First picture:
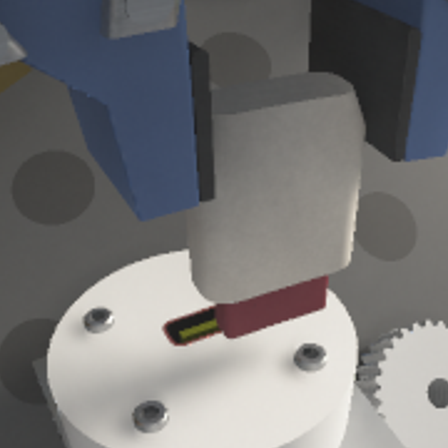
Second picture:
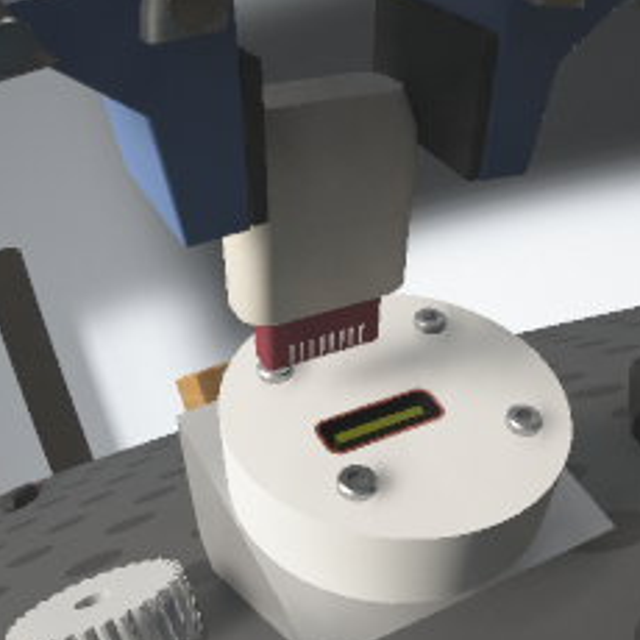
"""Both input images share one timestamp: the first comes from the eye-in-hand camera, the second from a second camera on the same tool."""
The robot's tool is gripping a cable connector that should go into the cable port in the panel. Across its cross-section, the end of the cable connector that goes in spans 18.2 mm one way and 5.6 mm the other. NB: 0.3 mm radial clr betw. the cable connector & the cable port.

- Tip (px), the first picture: (271, 314)
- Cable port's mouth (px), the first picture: (218, 318)
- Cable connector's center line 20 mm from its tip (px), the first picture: (273, 214)
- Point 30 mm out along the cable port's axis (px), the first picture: (210, 174)
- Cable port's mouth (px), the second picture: (380, 419)
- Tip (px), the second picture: (317, 345)
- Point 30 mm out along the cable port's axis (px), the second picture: (396, 248)
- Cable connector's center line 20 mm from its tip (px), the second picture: (318, 228)
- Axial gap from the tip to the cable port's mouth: 7.8 mm
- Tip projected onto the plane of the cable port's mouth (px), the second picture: (317, 384)
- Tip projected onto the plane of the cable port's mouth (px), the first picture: (270, 348)

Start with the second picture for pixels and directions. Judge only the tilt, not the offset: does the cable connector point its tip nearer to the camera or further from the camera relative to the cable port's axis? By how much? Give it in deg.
2° nearer

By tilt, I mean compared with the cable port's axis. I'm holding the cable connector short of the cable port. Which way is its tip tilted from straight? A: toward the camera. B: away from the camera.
A

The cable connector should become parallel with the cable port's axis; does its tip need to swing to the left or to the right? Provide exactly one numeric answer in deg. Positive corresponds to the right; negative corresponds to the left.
0

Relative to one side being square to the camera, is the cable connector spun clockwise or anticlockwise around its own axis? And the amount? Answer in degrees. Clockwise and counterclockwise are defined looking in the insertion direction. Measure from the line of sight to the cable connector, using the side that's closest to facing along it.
27° anticlockwise

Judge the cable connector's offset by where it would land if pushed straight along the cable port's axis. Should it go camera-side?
Yes.

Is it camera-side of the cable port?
No.
